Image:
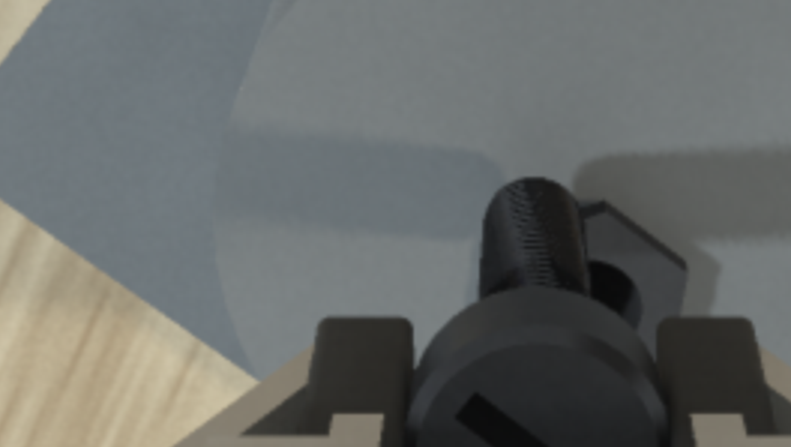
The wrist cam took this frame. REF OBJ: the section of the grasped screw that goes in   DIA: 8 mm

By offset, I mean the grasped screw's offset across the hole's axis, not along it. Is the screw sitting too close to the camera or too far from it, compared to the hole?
Too close
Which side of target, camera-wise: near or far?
Near.
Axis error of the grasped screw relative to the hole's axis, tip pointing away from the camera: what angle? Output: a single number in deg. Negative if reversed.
7
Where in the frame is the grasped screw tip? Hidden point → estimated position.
(533, 223)
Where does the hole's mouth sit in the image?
(588, 309)
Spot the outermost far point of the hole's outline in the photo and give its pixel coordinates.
(590, 358)
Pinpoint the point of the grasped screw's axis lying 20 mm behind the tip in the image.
(535, 311)
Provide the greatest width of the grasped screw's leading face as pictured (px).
99 px
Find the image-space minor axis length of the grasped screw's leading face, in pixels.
95 px
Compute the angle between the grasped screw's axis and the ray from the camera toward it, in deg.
17°
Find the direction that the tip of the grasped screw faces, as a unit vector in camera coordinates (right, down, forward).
[0.00, -0.16, 0.99]
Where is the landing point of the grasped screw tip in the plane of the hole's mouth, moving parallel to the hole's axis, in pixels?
(533, 208)
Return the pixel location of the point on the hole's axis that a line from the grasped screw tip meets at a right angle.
(589, 326)
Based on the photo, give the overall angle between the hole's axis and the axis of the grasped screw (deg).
7°
